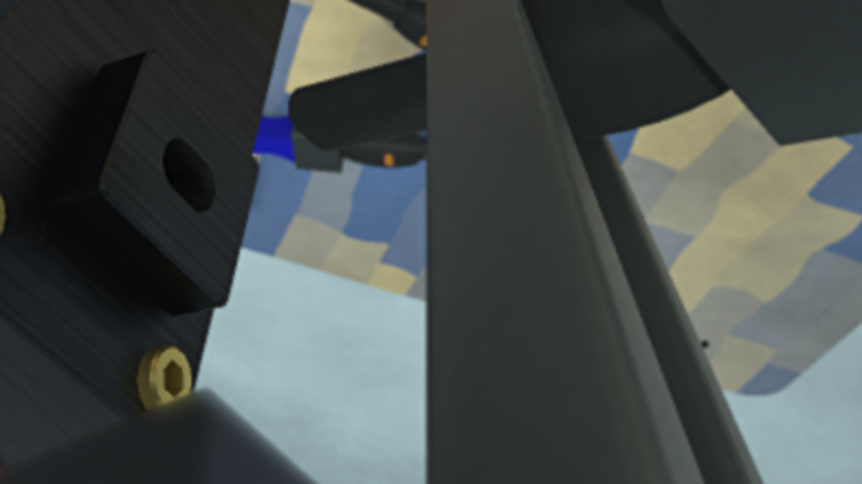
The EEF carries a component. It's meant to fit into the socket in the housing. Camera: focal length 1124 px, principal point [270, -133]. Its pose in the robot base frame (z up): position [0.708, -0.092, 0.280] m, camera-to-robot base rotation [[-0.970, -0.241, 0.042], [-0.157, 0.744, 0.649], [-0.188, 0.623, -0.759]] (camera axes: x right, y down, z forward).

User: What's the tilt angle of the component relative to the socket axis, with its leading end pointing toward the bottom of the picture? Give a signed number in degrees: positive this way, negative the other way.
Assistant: -1
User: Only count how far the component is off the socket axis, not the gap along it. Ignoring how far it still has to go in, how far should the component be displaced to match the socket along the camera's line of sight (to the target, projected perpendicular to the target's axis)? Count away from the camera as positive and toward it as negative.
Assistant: -2.9 mm
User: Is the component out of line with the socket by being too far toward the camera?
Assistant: No
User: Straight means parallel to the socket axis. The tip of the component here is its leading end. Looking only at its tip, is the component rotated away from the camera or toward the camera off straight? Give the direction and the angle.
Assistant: Away from the camera, 11°
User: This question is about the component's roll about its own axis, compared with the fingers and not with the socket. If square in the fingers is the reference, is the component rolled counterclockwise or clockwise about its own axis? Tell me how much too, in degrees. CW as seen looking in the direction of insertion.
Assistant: Counterclockwise, 2°
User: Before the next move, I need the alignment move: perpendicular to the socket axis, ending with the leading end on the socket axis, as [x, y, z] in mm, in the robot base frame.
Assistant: [0.3, -0.4, 3.6]
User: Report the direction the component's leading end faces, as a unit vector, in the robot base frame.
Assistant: [0.63, 0.76, -0.15]
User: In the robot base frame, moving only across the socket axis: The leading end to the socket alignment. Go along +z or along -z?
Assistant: +z
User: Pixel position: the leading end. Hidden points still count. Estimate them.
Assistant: [312, 119]
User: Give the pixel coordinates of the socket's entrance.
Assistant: [189, 175]
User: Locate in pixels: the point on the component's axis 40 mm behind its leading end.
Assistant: [684, 28]
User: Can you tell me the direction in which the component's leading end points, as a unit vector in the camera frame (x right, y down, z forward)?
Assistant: [-0.70, 0.32, 0.64]
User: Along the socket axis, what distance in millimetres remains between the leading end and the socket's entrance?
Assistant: 14.4 mm
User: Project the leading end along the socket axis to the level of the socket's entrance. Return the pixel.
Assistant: [200, 150]
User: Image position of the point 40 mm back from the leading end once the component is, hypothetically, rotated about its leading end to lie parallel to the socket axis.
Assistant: [710, 12]
